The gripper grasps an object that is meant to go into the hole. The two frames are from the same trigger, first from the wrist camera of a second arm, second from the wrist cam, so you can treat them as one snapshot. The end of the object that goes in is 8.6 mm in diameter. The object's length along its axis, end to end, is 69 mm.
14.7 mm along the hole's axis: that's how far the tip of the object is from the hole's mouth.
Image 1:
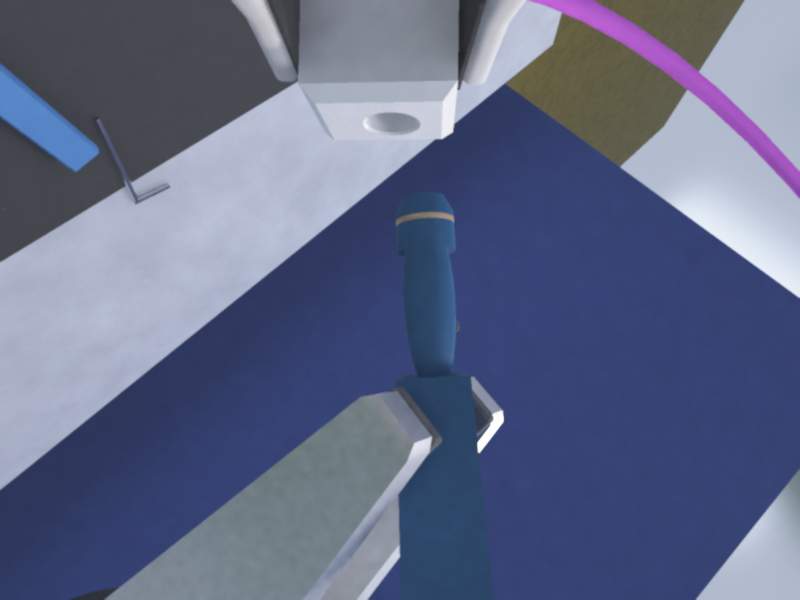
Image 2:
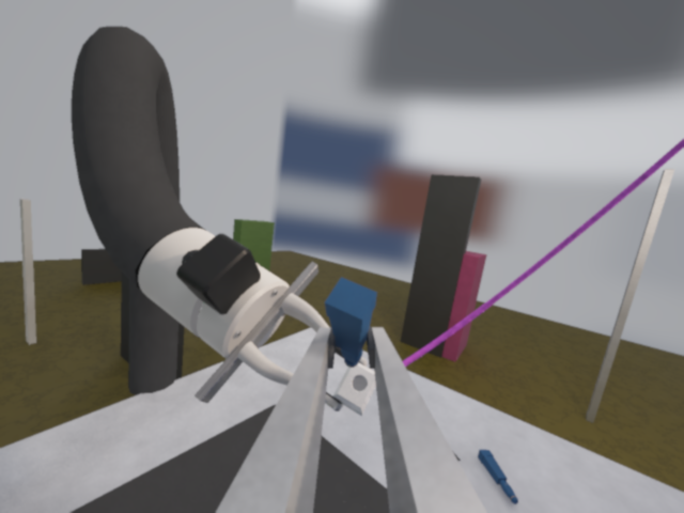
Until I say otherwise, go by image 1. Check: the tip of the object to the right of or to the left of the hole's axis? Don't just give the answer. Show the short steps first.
Tip at [423, 198], hole at [391, 124]
Gap along the axis ≈ 14.7 mm
Pushed straight in, it lands at [424, 102]
Its miss has a component of 32.4 px to the right
Scale that way ≈ 6.27 px/mm
Offset = 32.4 / 6.27 = 5.2 mm
=> Right
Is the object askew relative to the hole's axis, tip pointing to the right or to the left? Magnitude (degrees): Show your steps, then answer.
Tip at [423, 198]
50 mm back along its center line: [445, 546]
If it were straight, that would be at [418, 539]
The difference has a component of 25.9 px to the right
At about 7.02 px/mm, that's 25.9 / 7.02 = 3.7 mm
Its rear end leans asin(3.7 / 50) = 4° that way, so its tip points to the left
=> Left, 4 deg
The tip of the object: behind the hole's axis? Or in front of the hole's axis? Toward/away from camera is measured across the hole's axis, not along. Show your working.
Tip at [423, 198], hole at [391, 124]
Gap along the axis ≈ 14.7 mm
Pushed straight in, it lands at [424, 102]
Its miss has a component of 22.8 px toward the viewer
Scale that way ≈ 2.64 px/mm
Offset = 22.8 / 2.64 = 8.6 mm
=> In front
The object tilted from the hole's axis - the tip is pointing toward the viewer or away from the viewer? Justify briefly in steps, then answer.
If it were straight, the object would be seen about 76° from end-on
It's seen about 73° from end-on
Its rear end leans 76 - 73 = 3° toward the viewer, so its tip points away from the viewer
=> Away
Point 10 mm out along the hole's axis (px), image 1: [390, 183]
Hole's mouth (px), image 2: [359, 383]
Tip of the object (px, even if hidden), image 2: [351, 361]
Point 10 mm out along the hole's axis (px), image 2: [359, 379]
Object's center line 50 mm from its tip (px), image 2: [351, 320]
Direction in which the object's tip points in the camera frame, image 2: [0.00, 0.62, 0.78]
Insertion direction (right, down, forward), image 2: [0.00, 0.55, 0.84]
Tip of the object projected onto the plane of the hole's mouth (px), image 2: [351, 367]
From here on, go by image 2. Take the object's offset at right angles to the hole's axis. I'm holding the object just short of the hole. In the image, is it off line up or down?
up
